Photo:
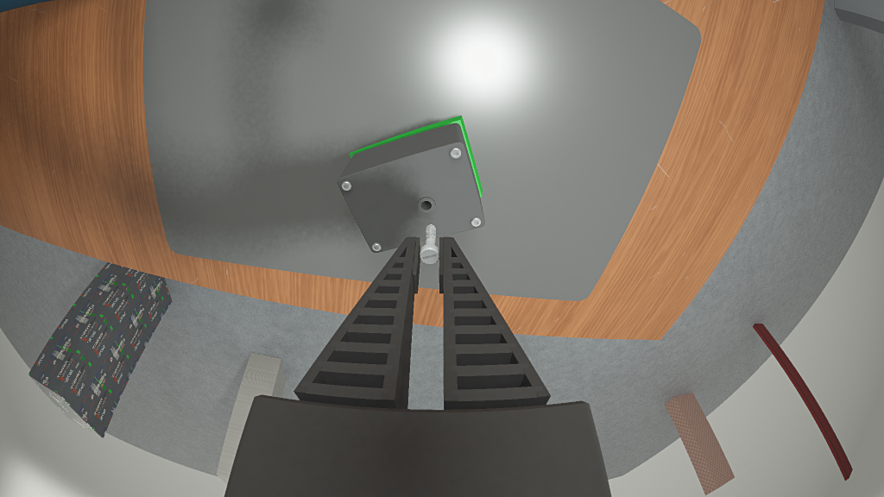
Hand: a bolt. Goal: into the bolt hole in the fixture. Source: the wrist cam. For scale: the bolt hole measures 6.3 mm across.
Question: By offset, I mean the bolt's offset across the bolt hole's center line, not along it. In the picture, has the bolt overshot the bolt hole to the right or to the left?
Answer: It has overshot to the right.
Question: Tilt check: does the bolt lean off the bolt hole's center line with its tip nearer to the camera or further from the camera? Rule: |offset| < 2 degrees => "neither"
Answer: neither
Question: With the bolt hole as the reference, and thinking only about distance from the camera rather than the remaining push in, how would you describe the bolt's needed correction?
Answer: Further from the camera
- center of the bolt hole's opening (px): (426, 205)
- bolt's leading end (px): (431, 228)
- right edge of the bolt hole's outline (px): (431, 205)
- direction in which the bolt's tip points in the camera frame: [0.00, -0.60, 0.80]
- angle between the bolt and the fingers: 0 degrees
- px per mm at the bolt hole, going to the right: 1.7
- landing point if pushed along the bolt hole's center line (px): (432, 202)
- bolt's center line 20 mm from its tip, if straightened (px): (429, 251)
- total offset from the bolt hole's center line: 4.2 mm
